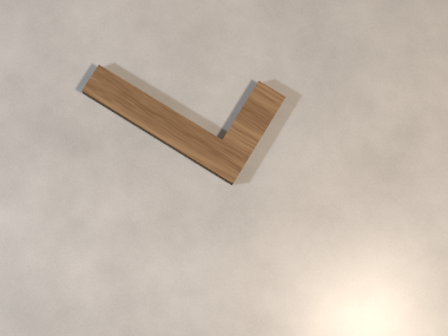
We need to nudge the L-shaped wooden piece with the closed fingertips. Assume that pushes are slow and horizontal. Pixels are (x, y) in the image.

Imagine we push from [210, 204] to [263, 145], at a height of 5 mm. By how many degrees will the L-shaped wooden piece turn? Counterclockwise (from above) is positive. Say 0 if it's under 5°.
29
